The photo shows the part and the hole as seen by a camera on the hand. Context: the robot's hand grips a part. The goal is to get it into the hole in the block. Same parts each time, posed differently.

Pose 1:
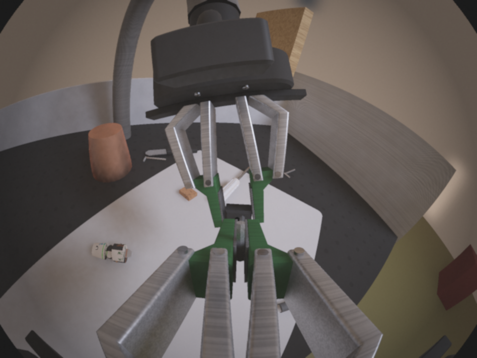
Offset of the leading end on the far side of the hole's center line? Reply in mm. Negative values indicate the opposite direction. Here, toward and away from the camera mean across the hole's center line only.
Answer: -2.3
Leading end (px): (242, 218)
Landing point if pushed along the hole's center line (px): (242, 216)
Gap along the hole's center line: 2.2 mm

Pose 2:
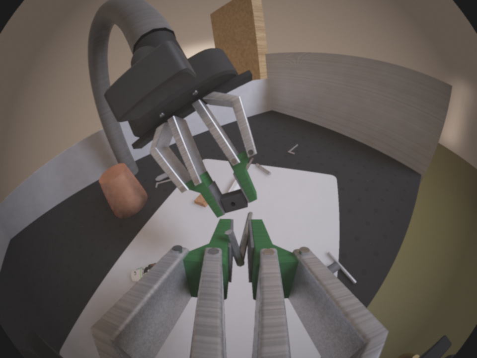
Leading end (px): (250, 213)
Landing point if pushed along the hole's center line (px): (250, 204)
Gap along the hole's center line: 18.8 mm

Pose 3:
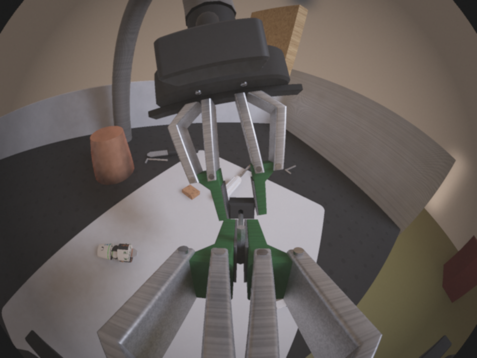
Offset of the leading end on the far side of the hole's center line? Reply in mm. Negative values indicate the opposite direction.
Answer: 0.0
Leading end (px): (240, 215)
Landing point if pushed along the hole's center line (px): (240, 211)
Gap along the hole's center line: 7.7 mm
